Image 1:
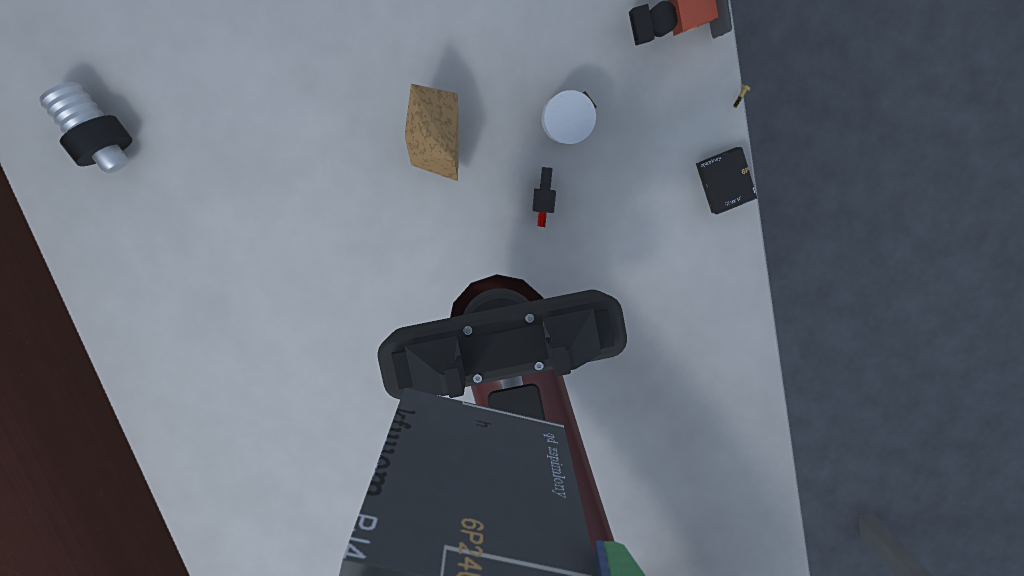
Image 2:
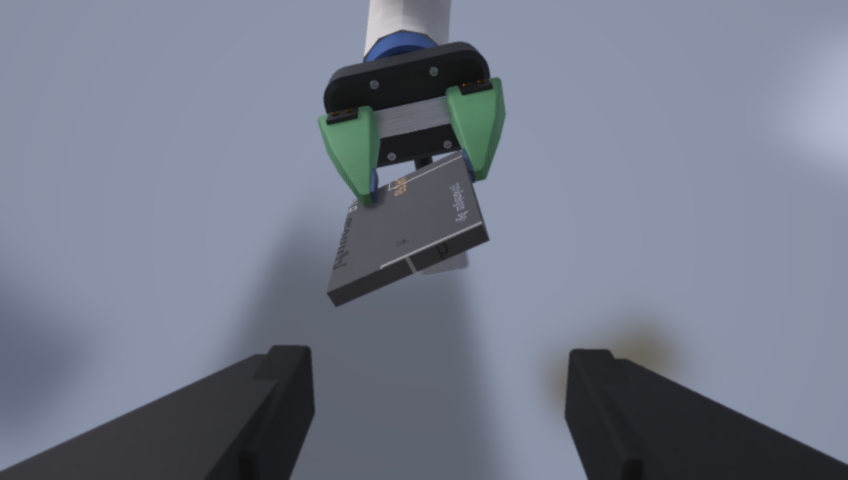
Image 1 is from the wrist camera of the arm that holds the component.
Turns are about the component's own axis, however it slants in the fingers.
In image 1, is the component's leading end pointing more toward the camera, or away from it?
Away

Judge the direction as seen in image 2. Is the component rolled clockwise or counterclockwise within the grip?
Counterclockwise

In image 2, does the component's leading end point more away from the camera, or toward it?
Toward
